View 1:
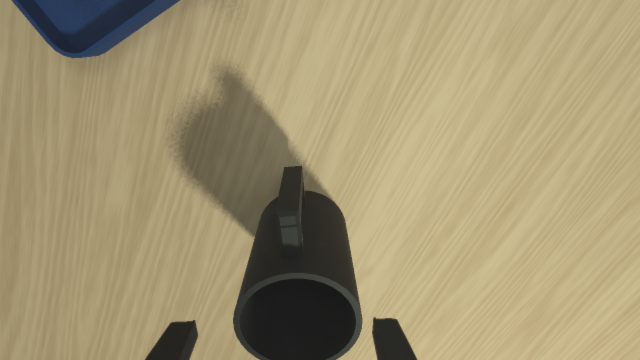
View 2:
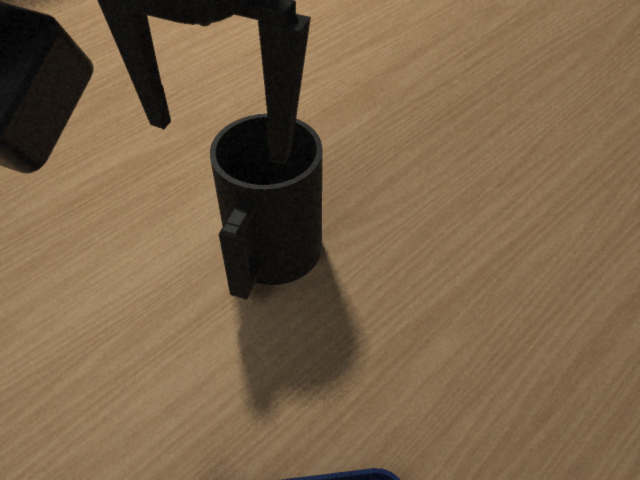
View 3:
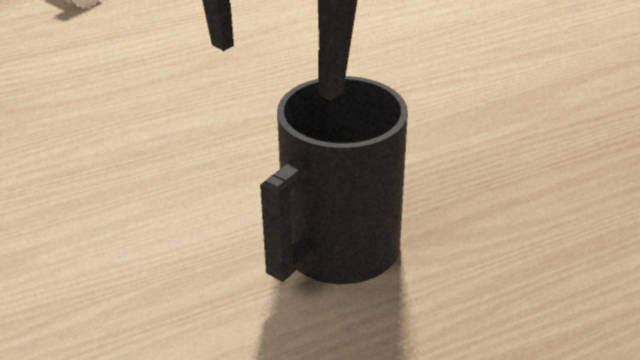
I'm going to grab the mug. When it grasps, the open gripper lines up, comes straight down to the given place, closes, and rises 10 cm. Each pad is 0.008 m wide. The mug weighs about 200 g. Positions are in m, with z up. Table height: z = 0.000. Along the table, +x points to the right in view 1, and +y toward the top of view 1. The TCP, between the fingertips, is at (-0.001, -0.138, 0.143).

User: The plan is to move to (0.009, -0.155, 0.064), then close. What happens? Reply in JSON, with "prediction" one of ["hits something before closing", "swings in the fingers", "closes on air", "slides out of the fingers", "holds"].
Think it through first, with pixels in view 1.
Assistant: Open fingertips: (261, 238) and (365, 237)
Their height above the table: 0.064 m
Way in: clear.
The fingers overlap it by 0.031 m from their tips.
Width at the pads: 0.011 m
Once gripped, the pads press on it head-on.
Weight: about 200 g
Center of mass: (300, 254), 0.027 m horizontally from the middle of where it's gripped
The pads can hold that.
Answer: {"prediction": "holds"}

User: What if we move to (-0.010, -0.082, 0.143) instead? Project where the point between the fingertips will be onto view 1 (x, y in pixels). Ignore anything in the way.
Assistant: (244, 177)
